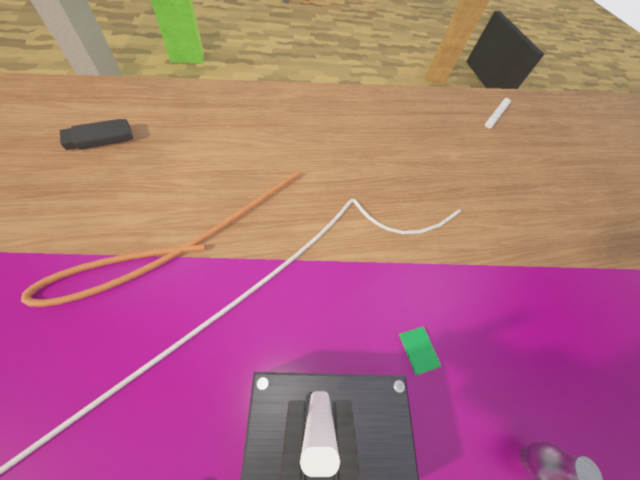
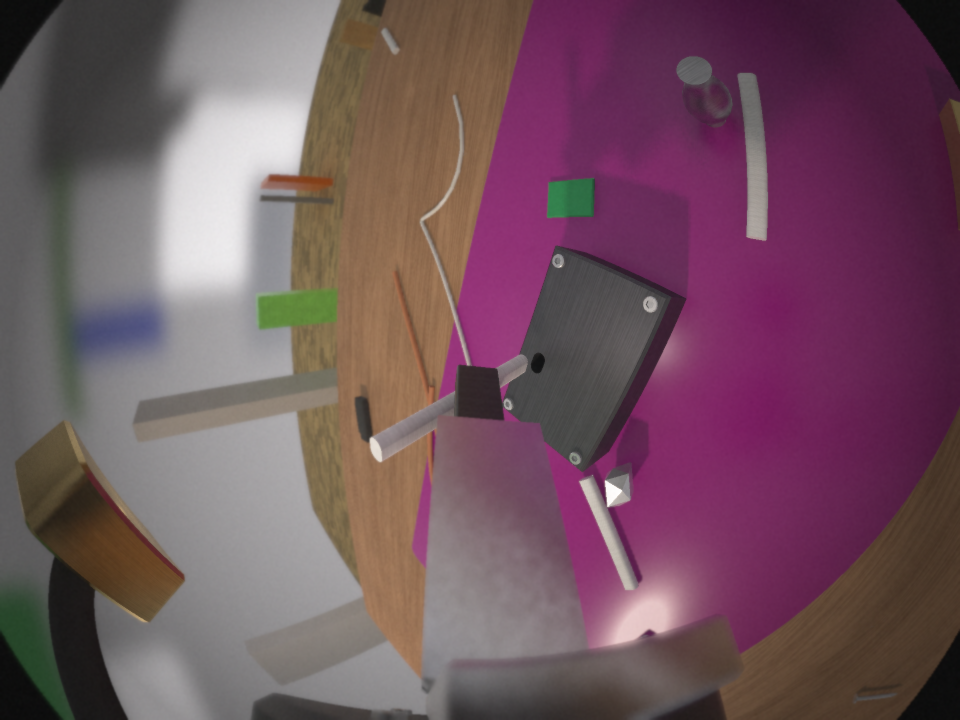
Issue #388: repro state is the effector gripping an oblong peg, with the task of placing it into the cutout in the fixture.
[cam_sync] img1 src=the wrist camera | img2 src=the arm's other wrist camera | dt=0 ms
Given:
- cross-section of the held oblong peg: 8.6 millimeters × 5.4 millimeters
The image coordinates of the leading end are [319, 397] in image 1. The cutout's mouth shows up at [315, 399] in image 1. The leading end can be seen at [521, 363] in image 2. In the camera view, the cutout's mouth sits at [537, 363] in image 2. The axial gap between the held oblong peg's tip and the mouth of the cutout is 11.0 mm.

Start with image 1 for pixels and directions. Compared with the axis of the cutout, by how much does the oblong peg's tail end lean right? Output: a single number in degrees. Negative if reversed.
-8

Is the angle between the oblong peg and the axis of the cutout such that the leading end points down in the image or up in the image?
Up

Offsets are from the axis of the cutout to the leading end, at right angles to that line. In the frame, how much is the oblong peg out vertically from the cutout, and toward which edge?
0.7 mm, toward the top edge

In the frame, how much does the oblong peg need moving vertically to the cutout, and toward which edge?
0.7 mm, toward the bottom edge
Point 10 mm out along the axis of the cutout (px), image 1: [317, 399]
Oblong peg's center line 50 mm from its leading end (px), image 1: [319, 429]
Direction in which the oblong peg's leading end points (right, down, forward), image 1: [0.00, 0.35, 0.94]
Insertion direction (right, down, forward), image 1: [-0.13, 0.49, 0.86]
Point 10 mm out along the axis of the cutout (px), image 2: [523, 366]
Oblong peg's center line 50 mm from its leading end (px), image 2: [434, 415]
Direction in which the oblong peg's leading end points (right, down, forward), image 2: [0.64, -0.32, 0.70]
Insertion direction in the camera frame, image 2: [0.72, -0.14, 0.68]
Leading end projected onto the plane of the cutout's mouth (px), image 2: [537, 360]
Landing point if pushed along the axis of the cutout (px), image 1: [317, 397]
